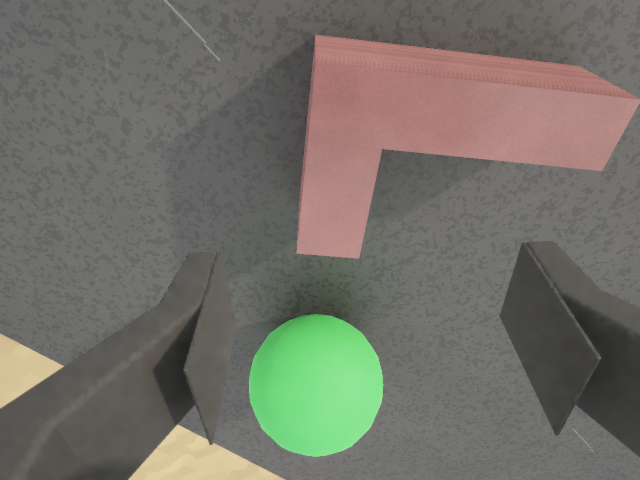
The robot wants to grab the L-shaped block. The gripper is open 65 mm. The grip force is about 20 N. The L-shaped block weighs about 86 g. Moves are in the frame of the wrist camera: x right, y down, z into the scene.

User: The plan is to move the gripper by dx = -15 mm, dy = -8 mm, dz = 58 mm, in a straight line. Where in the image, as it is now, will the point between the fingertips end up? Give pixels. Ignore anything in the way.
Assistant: (310, 247)

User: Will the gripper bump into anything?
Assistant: No
